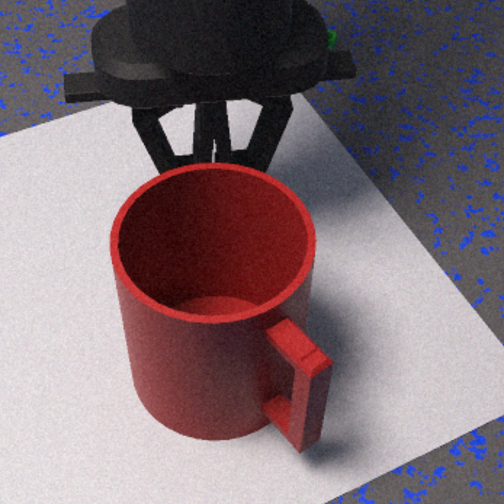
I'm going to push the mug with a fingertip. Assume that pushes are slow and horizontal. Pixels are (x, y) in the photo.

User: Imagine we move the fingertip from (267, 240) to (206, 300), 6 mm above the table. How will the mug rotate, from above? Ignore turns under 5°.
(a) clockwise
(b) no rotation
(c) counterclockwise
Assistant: c
